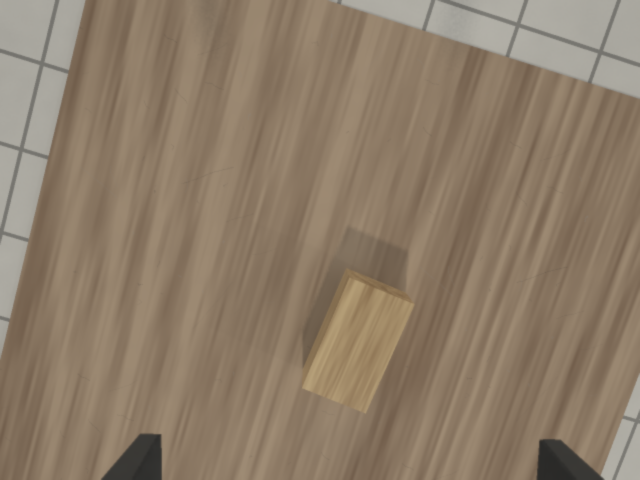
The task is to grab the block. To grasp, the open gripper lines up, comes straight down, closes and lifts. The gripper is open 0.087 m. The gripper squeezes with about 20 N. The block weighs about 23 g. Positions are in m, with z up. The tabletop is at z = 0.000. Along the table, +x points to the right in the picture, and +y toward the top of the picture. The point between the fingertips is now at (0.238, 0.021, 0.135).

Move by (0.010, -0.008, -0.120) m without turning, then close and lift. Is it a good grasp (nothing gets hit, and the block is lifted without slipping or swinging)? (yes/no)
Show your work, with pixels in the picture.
Open fingertips: (258, 339) and (452, 342)
Their height above the table: 0.015 m
Way in: clear.
The fingers overlap it by 0.008 m from their tips.
Width at the pads: 0.037 m
Once gripped, the pads press on it about 10° from head-on.
Weight: about 23 g
Center of mass: (355, 338), 0.001 m horizontally from the middle of where it's gripped
The pads can hold that.
Answer: yes

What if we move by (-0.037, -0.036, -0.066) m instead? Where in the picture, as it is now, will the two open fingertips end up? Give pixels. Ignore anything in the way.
(111, 461) and (355, 464)

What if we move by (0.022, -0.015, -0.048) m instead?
(272, 430) and (542, 434)

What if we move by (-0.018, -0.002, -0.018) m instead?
(112, 435) and (443, 439)

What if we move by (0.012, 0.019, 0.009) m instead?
(203, 399) and (612, 405)

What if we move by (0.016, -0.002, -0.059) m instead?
(258, 379) and (516, 383)
